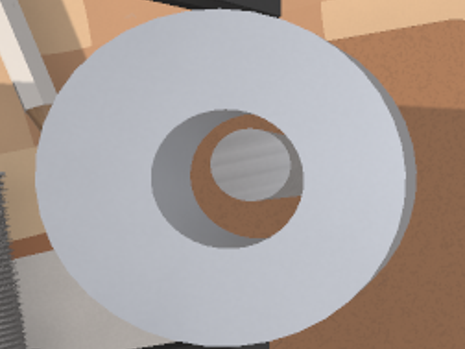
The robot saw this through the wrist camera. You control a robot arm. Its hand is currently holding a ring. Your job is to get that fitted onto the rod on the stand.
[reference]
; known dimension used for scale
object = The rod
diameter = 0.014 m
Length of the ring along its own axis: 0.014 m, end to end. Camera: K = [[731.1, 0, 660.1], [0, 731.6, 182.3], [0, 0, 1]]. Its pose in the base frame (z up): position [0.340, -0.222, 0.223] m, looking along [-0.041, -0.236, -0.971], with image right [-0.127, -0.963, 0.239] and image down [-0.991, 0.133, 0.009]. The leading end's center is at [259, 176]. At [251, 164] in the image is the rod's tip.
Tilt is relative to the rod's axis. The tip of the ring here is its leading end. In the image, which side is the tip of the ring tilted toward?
Right
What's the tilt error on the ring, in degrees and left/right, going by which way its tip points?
3° right
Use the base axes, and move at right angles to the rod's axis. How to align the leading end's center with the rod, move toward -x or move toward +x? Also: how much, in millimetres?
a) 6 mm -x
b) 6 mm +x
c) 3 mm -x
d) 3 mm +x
d
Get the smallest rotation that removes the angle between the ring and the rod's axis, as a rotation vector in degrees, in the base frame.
[3, 2, 0]
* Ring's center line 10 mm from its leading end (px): [238, 178]
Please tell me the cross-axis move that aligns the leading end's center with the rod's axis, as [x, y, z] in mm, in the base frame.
[2.9, 4.9, 0.0]
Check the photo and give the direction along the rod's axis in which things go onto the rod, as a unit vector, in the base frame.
[0.00, 0.00, -1.00]
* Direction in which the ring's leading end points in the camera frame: [-0.20, -0.04, 0.98]
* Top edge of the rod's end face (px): [250, 128]
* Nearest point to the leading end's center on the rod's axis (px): [225, 163]
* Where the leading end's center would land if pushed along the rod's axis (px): [280, 176]
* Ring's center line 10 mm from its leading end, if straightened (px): [241, 176]
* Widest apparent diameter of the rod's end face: 80 px
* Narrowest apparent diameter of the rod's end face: 72 px
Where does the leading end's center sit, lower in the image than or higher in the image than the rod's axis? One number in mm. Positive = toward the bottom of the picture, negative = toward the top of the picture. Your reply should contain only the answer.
+2
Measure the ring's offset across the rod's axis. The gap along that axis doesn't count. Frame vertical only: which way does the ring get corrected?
Toward the top
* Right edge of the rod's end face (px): [290, 165]
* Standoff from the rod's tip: 14 mm
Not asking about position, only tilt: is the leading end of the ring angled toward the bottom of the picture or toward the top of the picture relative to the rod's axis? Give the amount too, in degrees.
2° up
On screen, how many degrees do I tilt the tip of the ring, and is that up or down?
2°, down
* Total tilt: 3°
